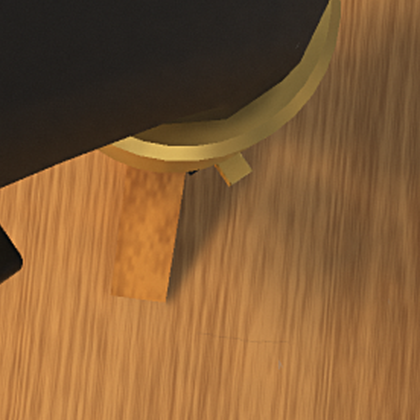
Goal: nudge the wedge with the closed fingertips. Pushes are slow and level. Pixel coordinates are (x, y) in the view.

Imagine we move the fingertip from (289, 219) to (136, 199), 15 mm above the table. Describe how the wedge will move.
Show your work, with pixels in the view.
In the view, it goes mostly left.
The center of mass is at (152, 189).
The push's line passes below the center of mass.
Pushing left, below the center of mass, turns it clockwise.
Answer: It slides, and turns clockwise by about 35° (seen from above).
